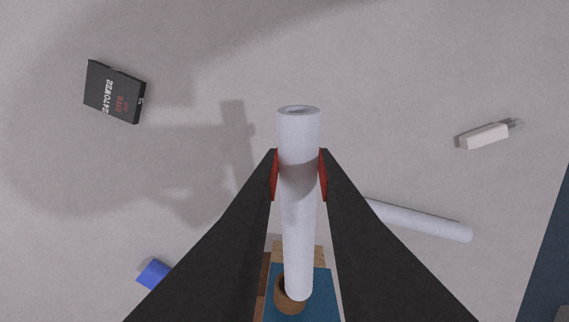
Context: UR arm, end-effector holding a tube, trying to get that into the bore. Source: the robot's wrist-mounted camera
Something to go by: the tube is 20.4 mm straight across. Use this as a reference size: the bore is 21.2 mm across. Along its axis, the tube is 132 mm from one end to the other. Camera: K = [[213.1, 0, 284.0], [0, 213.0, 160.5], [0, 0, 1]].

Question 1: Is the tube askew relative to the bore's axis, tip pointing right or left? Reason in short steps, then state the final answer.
Tip at (298, 286)
50 mm back along its center line: (298, 238)
If it were straight, that would be at (307, 230)
The difference has a component of 7.5 px left
At about 1.55 px/mm, that's 7.5 / 1.55 = 4.8 mm
Its back end leans asin(4.8 / 50) = 6° that way, so its tip points right
So: Right
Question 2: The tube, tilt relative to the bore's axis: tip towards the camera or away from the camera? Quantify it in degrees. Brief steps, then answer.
If it were straight, the tube would be seen about 42° from end-on
It's seen about 32° from end-on
Its back end leans 42 - 32 = 10° towards the camera, so its tip points away from the camera
So: Away, 10 degrees
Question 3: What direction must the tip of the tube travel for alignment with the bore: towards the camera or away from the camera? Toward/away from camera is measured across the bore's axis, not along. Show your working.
Tip at (298, 286), bore at (291, 283)
Gap along the axis ≈ 3.9 mm
Pushed straight in, it lands at (298, 290)
Its miss has a component of 6.0 px towards the camera
Scale that way ≈ 1.13 px/mm
Offset = 6.0 / 1.13 = 5.3 mm
So: Away
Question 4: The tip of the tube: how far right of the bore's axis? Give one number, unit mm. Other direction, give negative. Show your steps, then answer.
Tip at (298, 286), bore at (291, 283)
Gap along the axis ≈ 3.9 mm
Pushed straight in, it lands at (298, 290)
Its miss has a component of 7.3 px right
Scale that way ≈ 1.33 px/mm
Offset = 7.3 / 1.33 = 5.5 mm
So: 5.5
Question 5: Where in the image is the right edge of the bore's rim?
(305, 286)
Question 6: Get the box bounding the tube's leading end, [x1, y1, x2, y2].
[285, 274, 312, 301]
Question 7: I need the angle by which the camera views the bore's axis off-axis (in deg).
42 degrees
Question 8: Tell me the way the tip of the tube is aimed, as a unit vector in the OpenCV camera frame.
[0.03, 0.89, 0.46]
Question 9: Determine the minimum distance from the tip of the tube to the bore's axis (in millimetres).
7.7 mm
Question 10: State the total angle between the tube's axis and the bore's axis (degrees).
12 degrees
